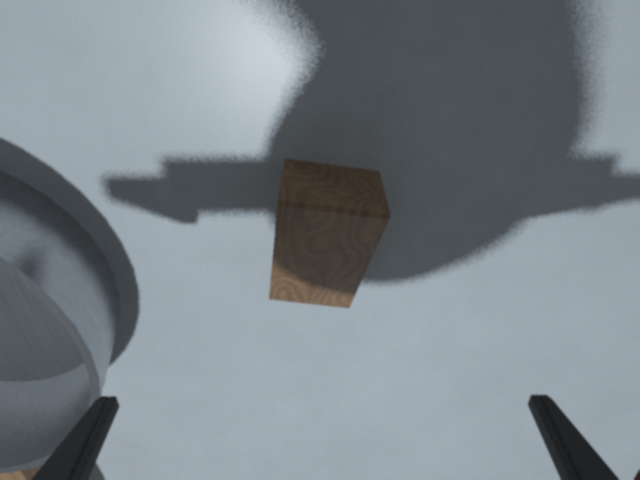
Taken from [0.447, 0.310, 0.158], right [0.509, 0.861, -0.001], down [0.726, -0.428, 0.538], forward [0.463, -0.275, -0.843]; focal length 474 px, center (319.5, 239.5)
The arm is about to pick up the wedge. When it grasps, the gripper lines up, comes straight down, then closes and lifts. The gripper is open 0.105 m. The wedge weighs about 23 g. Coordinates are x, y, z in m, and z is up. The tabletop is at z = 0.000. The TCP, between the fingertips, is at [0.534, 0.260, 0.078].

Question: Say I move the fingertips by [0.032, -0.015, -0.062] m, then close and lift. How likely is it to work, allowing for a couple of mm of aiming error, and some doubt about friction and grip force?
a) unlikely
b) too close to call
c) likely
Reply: a

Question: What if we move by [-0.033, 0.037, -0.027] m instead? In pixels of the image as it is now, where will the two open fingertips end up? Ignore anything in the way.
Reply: [174, 190] and [593, 187]

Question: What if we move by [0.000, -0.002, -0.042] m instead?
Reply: [160, 297] and [476, 295]

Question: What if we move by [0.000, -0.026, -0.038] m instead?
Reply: [101, 333] and [410, 331]
